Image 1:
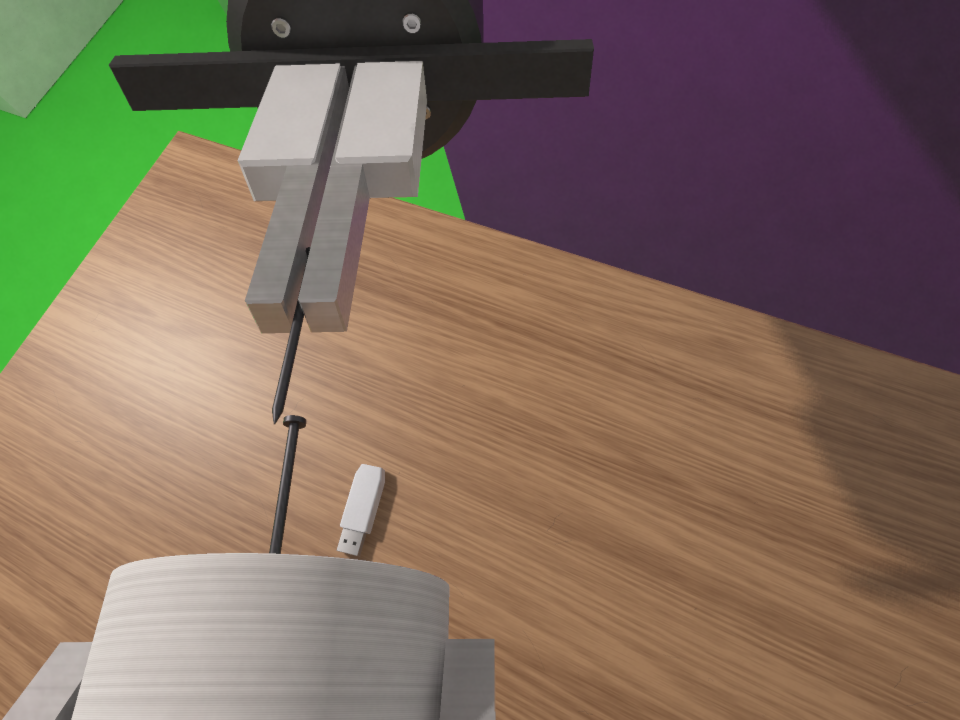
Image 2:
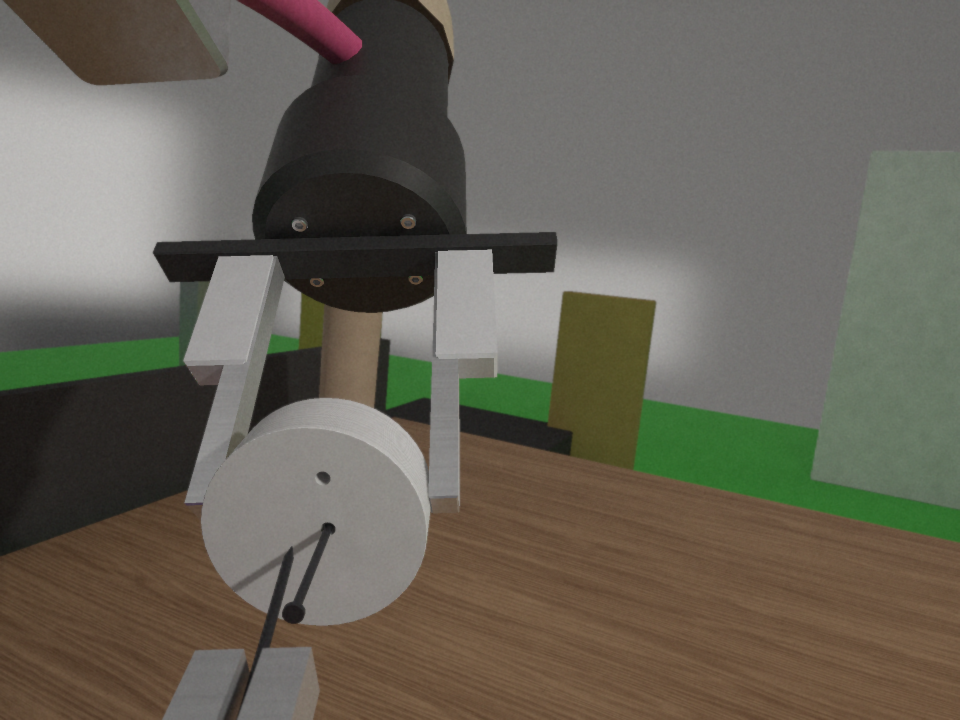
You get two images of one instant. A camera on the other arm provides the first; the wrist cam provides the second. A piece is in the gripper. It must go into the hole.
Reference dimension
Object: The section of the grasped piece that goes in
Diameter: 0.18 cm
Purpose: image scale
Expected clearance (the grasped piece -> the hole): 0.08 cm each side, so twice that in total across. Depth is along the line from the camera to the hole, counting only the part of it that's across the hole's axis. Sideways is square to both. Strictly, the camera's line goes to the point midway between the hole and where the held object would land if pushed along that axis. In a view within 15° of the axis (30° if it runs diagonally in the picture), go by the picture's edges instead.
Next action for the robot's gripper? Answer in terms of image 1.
Swing the piece's rear end 2.6° left and 12.5° toward the camera, pivoting on its tip. Move the piece 1 mm left and 2 mm toward the camera. Then guide it straight in.
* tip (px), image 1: (274, 424)
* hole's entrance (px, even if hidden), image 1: (240, 571)
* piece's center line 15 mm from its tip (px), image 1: (290, 354)
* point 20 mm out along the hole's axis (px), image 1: (264, 436)
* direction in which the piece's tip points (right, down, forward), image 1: [0.04, 0.75, -0.66]
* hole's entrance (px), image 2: (322, 478)
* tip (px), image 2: (291, 546)
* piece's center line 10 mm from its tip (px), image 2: (279, 590)
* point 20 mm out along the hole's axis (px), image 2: (298, 528)
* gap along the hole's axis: 23 mm
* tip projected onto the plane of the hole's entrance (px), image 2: (321, 486)
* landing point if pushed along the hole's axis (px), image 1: (249, 573)

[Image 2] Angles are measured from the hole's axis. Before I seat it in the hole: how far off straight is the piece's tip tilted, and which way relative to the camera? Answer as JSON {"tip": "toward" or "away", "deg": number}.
{"tip": "toward", "deg": 10.1}
